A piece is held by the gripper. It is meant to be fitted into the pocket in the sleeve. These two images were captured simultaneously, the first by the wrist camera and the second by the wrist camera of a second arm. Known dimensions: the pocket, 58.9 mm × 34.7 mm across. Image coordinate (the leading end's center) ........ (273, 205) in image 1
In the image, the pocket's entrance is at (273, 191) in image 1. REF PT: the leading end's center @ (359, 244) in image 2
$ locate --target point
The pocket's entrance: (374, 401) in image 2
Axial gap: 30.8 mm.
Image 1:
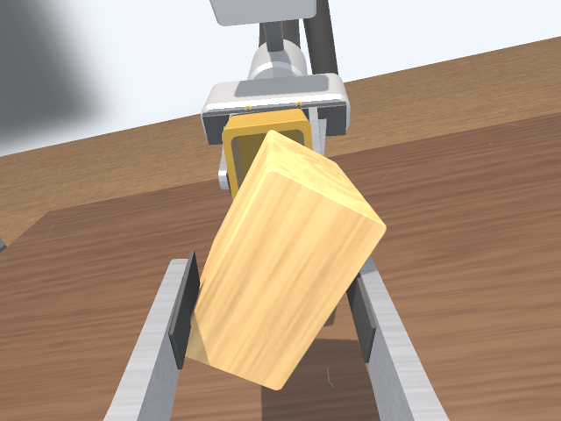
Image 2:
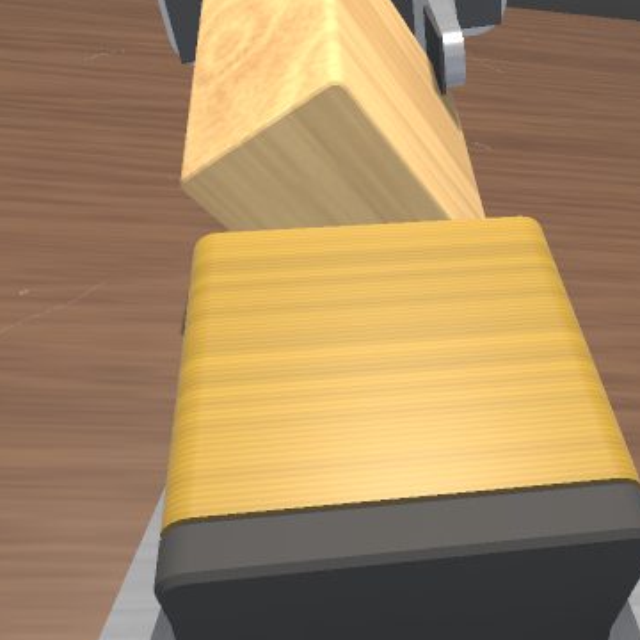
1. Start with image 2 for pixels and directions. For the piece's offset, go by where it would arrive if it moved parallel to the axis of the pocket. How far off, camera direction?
5 mm too close to the camera.
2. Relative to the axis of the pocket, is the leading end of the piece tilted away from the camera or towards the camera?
Away
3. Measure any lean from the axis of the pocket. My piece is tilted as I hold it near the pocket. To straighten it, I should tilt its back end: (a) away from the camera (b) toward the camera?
a
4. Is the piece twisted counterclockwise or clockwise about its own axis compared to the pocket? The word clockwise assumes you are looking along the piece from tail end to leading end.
Clockwise
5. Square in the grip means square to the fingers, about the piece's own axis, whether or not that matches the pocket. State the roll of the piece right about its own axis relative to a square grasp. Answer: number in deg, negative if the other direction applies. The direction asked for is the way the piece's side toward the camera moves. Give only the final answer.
-28
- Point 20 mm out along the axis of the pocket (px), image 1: (274, 207)
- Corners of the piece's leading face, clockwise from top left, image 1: (270, 129), (337, 164), (275, 271), (213, 244)
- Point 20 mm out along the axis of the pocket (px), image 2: (364, 309)
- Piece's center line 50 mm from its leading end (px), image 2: (342, 84)
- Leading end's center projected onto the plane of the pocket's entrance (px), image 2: (375, 378)
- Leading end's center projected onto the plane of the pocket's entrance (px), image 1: (271, 181)
